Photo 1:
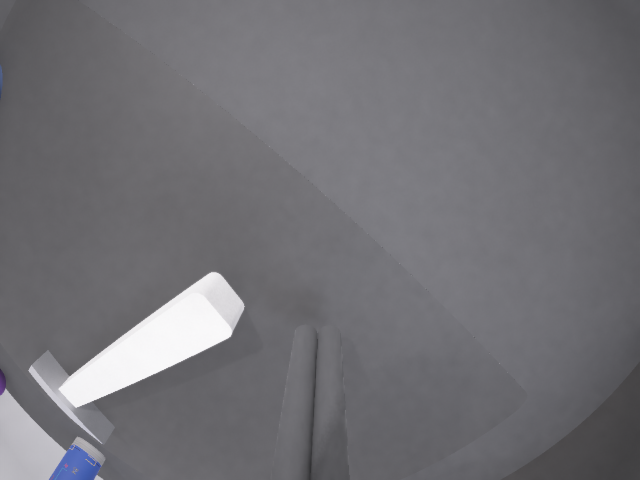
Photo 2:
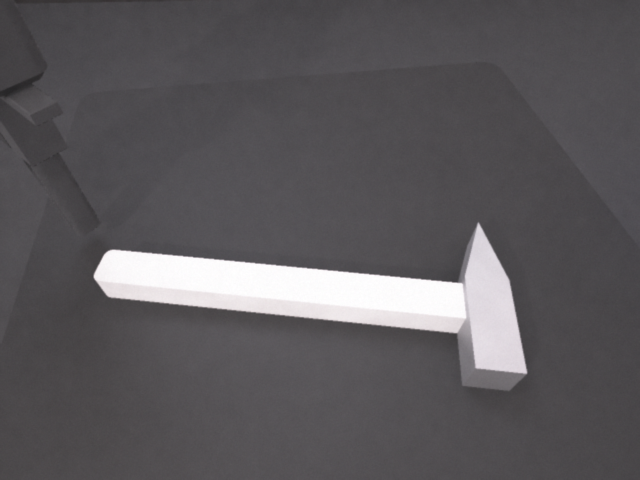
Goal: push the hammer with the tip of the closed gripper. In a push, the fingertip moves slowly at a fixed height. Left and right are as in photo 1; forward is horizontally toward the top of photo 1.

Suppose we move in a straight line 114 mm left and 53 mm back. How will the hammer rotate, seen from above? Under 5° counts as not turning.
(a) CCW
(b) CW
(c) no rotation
c

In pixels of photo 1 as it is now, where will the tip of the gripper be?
[126, 387]

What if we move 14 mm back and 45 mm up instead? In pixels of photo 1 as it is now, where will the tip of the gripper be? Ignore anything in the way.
[313, 466]
